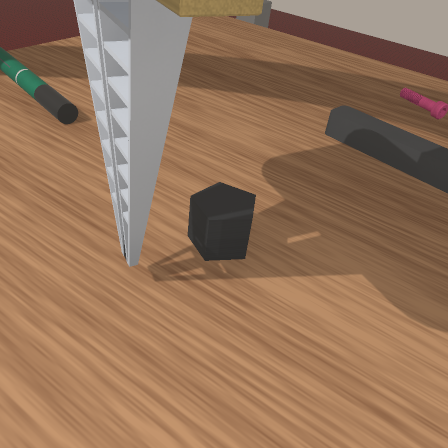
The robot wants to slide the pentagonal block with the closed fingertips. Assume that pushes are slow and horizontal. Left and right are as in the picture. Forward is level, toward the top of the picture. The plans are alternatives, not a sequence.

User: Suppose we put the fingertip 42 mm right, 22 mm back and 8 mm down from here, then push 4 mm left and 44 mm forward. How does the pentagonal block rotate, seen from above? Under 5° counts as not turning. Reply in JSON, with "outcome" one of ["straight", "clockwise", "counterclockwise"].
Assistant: {"outcome": "clockwise"}

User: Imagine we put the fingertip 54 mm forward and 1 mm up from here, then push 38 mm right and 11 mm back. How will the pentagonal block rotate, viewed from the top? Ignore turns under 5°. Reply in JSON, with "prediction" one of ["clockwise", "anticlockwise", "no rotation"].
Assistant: {"prediction": "clockwise"}

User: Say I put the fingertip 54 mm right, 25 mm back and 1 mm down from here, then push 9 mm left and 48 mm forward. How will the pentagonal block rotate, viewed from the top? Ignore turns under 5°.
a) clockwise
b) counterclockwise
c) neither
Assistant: c
